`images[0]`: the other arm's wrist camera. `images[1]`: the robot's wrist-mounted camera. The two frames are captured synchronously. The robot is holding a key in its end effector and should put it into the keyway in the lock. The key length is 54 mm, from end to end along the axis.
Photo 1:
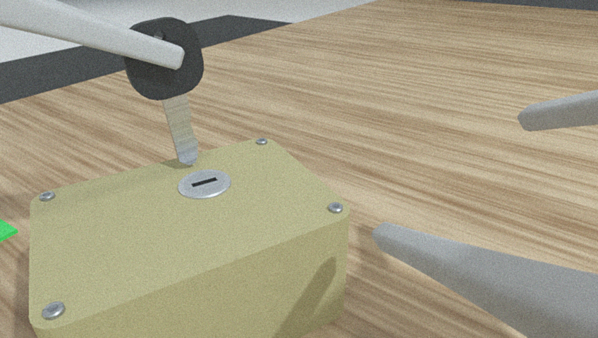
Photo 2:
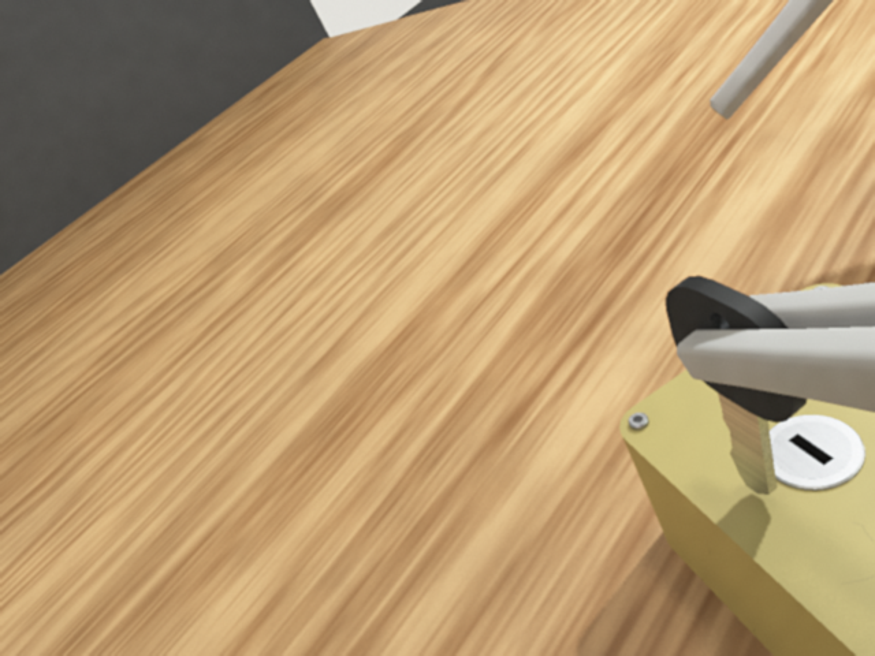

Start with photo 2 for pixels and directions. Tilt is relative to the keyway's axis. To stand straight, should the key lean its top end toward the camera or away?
away
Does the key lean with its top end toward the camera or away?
toward
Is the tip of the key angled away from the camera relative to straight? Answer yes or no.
yes
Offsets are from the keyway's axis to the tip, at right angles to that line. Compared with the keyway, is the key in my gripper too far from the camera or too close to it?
It's too close to the camera.
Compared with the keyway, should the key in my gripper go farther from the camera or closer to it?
It should go farther from the camera.
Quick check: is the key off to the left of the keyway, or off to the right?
It's off to the left.
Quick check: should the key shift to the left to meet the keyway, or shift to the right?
It should shift to the right.
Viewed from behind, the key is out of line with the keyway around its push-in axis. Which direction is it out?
Counterclockwise
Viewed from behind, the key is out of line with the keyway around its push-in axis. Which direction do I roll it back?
Clockwise
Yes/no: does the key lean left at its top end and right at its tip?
no
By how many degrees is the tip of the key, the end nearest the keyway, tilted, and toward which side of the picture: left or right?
3° to the left
